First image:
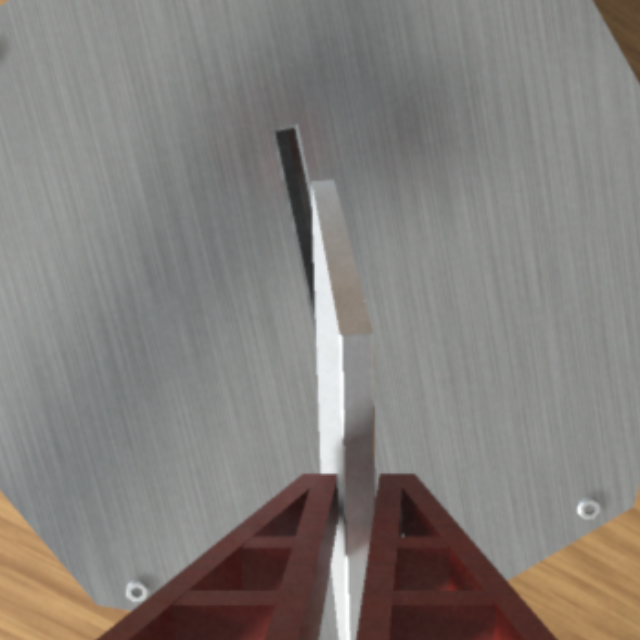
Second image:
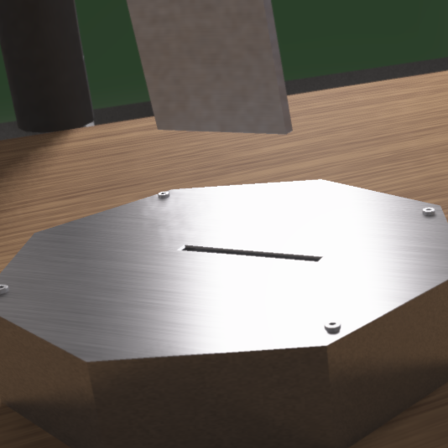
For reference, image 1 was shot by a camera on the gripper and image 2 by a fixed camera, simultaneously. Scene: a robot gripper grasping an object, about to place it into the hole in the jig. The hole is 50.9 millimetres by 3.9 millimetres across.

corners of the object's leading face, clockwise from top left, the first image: (311, 180), (334, 180), (341, 471), (320, 473)
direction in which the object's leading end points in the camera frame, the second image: [0.13, 0.88, 0.45]
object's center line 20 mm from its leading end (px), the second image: (209, 66)
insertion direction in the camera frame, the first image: [-0.06, -0.33, 0.94]
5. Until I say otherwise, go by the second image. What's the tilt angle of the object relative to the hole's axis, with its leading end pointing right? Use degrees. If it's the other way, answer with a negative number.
5
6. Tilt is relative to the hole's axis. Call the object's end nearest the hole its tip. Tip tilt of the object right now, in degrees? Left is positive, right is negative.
-5°
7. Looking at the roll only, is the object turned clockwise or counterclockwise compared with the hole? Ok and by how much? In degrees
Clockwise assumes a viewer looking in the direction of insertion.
10 degrees clockwise
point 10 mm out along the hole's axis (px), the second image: (245, 224)
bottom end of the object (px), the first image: (327, 333)
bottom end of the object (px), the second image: (222, 130)
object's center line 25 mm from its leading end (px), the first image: (336, 391)
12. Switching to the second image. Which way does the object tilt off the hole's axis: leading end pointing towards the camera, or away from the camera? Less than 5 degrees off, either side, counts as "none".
none
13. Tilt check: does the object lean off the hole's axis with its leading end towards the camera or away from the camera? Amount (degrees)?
2 degrees away
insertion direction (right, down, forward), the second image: [0.05, 0.91, 0.42]
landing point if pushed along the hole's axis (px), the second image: (237, 256)
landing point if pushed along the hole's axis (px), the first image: (332, 267)
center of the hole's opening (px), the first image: (312, 259)
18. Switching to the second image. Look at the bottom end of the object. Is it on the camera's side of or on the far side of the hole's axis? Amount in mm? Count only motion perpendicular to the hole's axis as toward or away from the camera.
2 mm to the camera's side
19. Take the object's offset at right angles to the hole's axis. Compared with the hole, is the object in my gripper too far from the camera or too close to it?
It's too close to the camera.
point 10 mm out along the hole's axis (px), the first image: (310, 272)
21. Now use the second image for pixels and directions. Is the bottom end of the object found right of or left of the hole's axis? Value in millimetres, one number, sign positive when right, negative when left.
-4
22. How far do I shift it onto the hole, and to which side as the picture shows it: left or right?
4 mm to the right
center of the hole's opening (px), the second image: (248, 253)
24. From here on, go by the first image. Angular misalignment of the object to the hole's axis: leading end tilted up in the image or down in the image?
up
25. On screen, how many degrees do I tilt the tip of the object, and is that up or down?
2°, down
